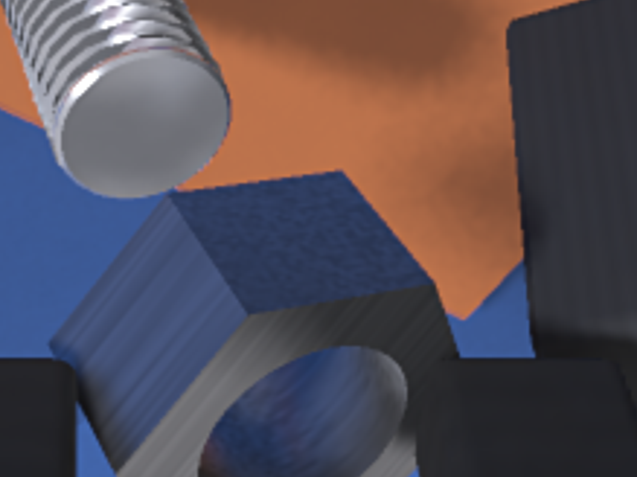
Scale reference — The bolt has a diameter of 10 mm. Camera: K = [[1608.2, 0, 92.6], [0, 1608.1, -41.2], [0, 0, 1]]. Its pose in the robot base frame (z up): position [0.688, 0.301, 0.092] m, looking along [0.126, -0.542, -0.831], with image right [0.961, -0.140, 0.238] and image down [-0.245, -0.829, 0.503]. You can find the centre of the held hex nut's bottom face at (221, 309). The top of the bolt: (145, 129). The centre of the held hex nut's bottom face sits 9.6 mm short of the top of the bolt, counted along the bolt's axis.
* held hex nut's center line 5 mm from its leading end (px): (268, 381)
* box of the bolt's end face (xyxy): [55, 52, 233, 201]
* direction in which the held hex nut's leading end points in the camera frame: [-0.37, -0.50, 0.78]
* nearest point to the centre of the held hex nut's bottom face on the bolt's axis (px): (199, 248)
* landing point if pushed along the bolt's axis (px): (167, 187)

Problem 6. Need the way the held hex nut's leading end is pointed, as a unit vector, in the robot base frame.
[-0.14, 0.04, -0.99]

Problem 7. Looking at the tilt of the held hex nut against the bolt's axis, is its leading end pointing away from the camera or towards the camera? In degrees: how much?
towards, 4 degrees

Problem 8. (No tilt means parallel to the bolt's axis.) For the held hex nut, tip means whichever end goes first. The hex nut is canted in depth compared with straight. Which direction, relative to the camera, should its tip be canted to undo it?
Away from the camera

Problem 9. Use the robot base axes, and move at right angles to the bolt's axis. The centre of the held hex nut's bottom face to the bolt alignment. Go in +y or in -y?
+y

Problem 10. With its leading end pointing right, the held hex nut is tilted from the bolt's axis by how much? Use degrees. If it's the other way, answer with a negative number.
-7

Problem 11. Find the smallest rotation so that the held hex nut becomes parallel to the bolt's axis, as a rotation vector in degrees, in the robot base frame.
[-2, -8, 0]

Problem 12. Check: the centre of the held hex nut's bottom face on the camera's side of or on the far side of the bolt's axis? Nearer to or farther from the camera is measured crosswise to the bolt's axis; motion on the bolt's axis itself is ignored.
far side

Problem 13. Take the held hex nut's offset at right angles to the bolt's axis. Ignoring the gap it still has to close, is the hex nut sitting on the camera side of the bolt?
No
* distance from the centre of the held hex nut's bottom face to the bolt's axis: 4.3 mm
